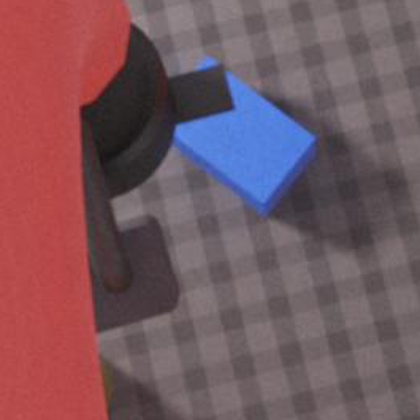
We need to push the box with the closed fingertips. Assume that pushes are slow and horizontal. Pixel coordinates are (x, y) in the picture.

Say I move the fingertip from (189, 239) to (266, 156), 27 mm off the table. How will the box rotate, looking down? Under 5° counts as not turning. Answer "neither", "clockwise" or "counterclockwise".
counterclockwise
